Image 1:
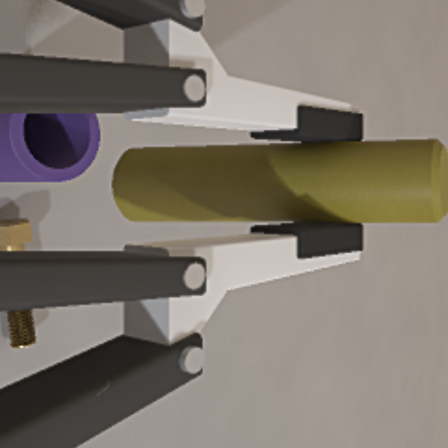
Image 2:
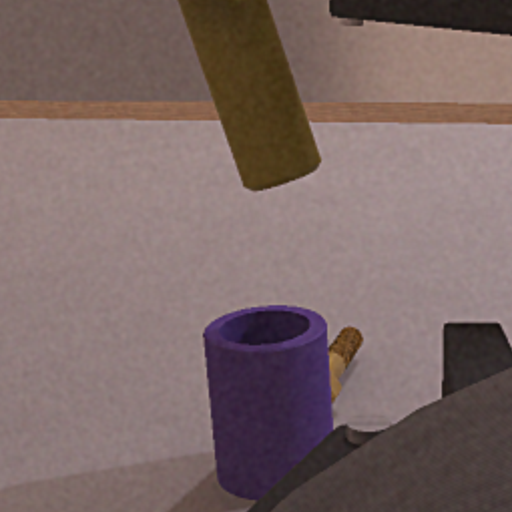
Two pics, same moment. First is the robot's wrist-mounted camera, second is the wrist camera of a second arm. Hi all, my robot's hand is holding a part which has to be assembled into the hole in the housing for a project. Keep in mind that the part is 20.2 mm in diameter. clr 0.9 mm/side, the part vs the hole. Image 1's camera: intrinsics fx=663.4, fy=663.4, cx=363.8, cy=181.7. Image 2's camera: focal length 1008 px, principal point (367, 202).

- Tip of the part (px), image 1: (131, 184)
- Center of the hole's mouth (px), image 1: (58, 132)
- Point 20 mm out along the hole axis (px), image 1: (101, 129)
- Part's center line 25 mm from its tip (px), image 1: (214, 183)
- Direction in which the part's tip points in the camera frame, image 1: [-0.97, 0.01, 0.26]
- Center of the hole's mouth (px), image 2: (265, 326)
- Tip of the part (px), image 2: (285, 179)
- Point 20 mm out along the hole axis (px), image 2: (258, 247)
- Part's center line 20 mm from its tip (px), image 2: (257, 102)
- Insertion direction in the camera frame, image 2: [0.05, 0.96, 0.26]
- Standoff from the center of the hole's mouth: 32 mm
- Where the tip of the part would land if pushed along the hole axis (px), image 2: (294, 304)
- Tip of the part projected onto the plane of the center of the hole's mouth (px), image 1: (58, 184)
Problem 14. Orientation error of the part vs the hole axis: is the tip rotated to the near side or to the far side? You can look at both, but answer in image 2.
Near side
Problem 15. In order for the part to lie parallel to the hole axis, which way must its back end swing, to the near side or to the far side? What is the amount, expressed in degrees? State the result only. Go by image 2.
7° to the near side
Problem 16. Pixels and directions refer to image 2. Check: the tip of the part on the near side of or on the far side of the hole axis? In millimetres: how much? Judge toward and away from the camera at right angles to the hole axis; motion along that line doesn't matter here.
14 mm to the far side
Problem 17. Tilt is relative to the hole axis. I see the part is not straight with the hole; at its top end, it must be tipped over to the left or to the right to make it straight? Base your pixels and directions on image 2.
It must be tipped to the right.
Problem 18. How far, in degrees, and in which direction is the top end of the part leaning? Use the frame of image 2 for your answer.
15° to the left
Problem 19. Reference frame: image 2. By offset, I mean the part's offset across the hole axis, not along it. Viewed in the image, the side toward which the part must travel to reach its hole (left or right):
Left
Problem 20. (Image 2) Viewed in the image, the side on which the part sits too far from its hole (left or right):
Right
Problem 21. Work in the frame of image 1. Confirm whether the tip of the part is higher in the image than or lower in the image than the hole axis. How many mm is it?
15 mm lower
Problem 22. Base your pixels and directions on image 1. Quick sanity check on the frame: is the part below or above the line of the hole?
Below
